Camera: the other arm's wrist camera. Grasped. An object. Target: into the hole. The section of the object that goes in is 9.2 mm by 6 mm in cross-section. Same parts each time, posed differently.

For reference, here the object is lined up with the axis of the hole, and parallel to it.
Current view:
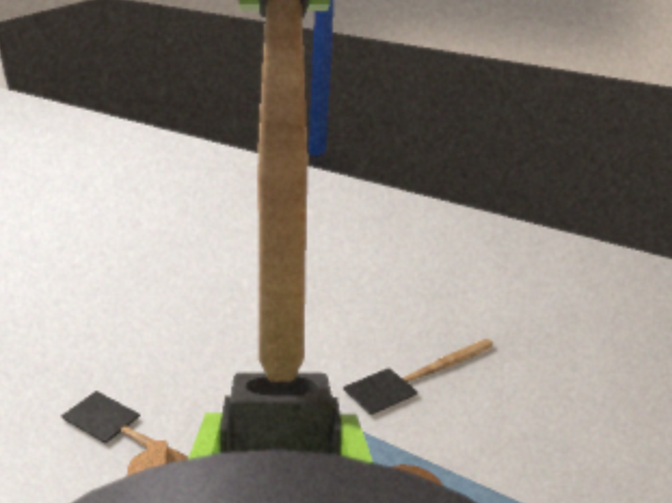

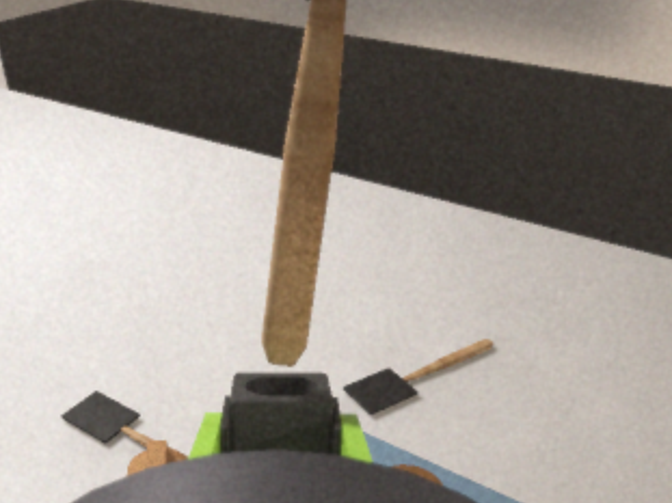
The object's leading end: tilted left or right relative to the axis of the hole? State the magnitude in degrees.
Left, 7°

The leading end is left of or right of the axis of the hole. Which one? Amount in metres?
0.0000 m

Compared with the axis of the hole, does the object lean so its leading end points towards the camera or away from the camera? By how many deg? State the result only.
Towards, 4°
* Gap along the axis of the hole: 0.0053 m

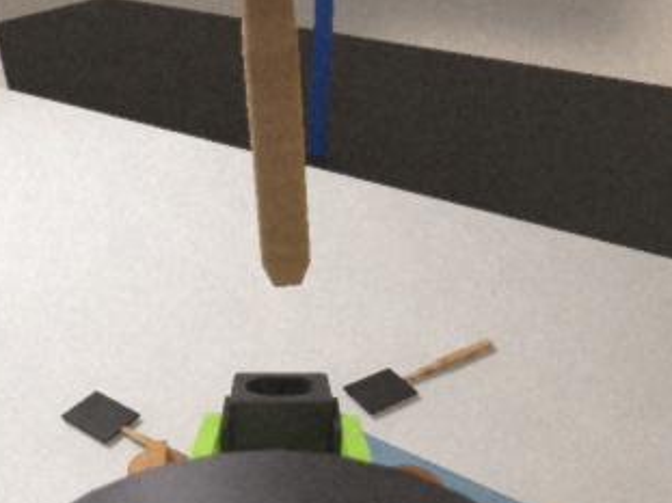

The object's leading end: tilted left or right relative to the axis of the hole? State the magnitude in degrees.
Right, 5°

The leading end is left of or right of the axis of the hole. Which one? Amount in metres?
Right, 0.0011 m

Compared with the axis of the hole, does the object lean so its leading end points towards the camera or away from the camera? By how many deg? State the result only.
0°
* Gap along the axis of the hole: 0.0218 m

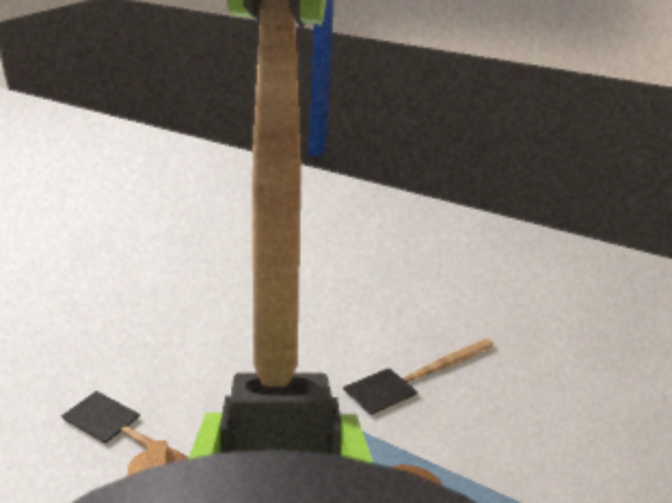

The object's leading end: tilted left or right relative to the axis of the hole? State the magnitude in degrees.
0°

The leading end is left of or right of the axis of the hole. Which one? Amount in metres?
Left, 0.0012 m

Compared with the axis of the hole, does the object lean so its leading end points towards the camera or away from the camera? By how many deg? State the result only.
0°
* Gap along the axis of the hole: 0.0002 m

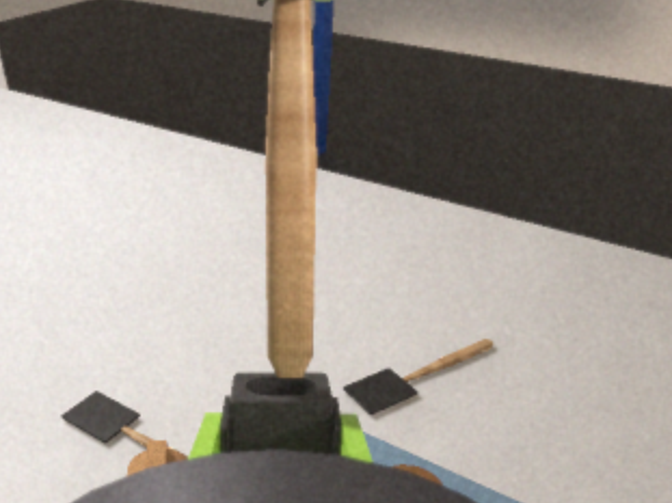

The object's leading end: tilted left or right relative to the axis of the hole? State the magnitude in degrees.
0°

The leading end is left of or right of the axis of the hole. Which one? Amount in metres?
Right, 0.0018 m

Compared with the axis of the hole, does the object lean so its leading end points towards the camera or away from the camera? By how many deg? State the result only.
0°
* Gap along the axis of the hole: 0.0030 m

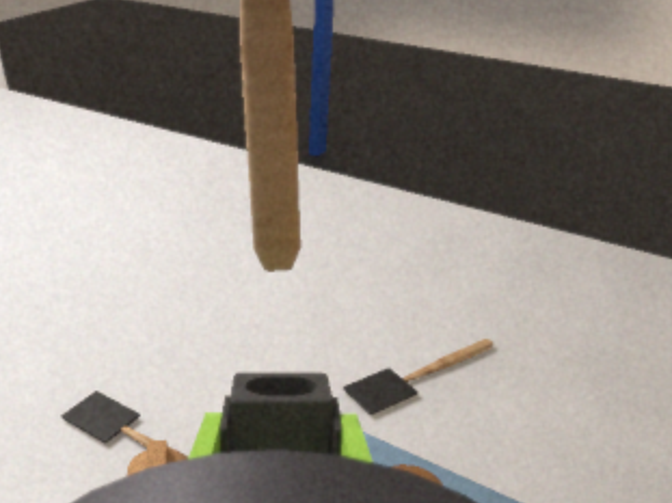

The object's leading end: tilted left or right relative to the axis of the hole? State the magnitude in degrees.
Right, 3°

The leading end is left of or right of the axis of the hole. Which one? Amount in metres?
Left, 0.0007 m

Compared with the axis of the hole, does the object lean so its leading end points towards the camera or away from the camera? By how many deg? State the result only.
Away, 1°
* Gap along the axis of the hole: 0.0236 m

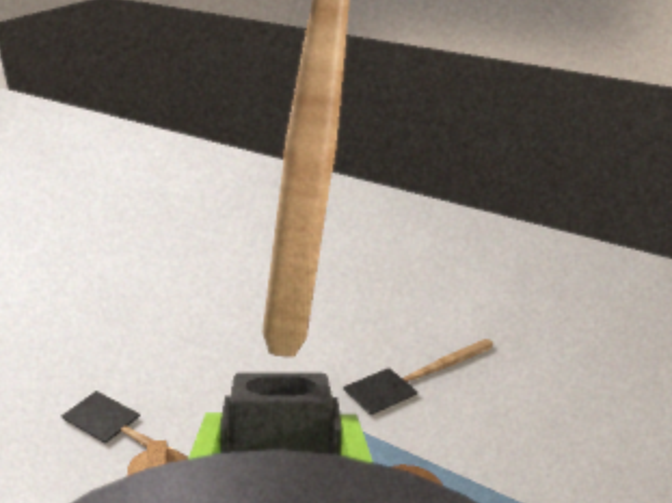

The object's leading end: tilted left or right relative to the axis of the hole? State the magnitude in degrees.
Left, 7°

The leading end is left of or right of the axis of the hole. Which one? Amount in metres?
Right, 0.0001 m

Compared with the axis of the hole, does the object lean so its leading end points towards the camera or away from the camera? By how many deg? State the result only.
0°
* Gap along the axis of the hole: 0.0062 m

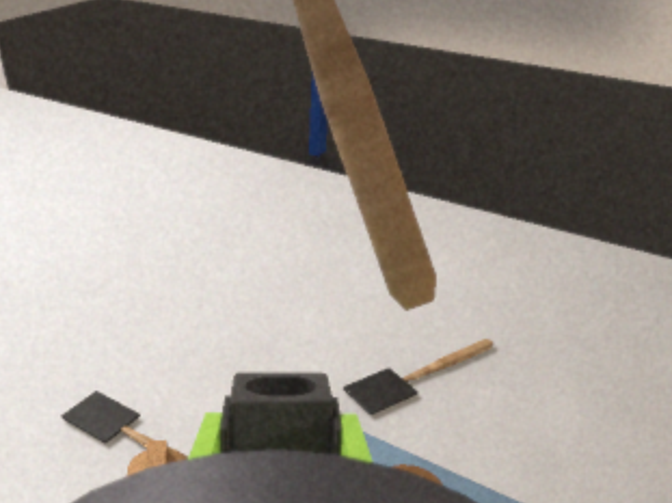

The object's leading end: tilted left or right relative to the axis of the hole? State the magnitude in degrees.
Right, 22°

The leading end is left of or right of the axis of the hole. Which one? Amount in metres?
Right, 0.0262 m

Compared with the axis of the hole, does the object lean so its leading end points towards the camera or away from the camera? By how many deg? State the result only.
Towards, 15°
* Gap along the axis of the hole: 0.0185 m
